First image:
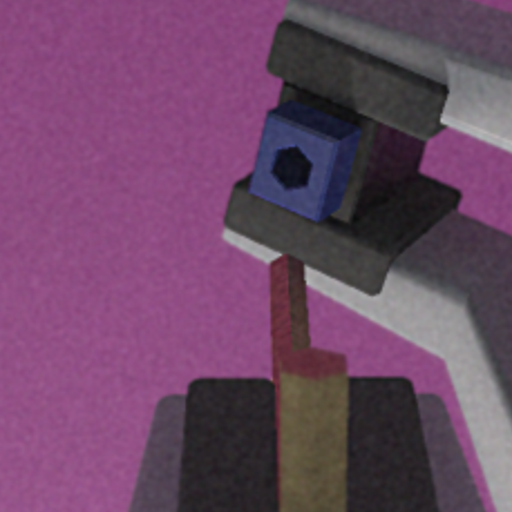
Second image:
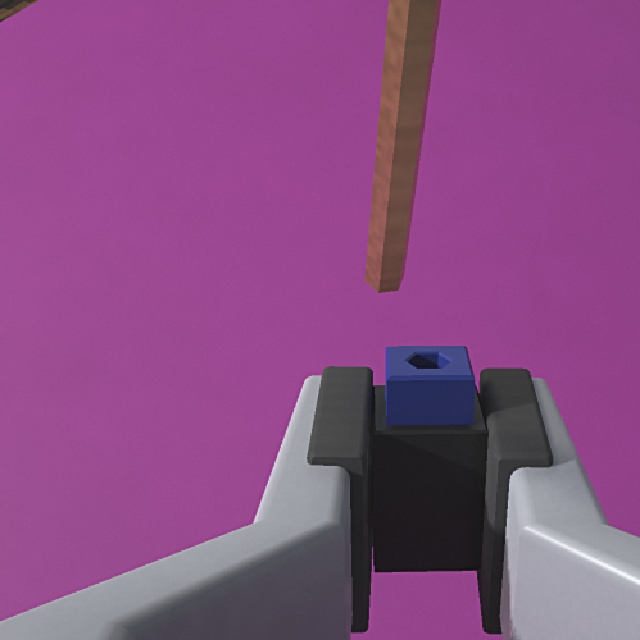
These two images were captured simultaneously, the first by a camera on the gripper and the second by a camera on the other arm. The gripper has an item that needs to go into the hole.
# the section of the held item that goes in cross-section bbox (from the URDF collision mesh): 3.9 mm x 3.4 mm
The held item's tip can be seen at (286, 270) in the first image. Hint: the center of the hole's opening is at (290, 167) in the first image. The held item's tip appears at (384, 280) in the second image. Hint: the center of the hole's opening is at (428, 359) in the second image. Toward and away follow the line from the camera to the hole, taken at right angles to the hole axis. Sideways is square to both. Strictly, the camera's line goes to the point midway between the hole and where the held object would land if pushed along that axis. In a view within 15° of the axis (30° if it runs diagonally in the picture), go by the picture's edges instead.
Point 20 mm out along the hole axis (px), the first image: (192, 222)
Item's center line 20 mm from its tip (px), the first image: (291, 362)
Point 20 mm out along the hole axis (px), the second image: (432, 177)
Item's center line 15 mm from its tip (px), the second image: (397, 158)
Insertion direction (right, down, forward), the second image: [-0.01, 0.92, 0.40]
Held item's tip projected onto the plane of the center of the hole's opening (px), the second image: (384, 388)
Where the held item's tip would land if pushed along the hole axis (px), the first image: (338, 235)
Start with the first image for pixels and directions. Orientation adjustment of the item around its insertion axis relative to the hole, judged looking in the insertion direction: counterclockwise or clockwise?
clockwise
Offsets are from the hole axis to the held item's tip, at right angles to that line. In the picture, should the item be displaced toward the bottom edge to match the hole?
No
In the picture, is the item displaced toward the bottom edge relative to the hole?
Yes
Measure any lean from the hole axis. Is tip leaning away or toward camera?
away
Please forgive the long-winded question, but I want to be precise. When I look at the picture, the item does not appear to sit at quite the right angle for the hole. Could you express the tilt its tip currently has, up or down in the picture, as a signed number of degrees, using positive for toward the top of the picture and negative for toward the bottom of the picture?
+19°
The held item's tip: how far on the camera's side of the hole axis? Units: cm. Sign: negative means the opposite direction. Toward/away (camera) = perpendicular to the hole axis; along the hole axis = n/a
+0.1
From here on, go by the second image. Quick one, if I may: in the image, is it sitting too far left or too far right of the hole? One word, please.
left
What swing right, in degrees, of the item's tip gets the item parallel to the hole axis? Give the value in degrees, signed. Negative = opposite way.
+5
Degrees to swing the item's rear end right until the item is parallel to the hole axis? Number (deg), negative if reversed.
-5
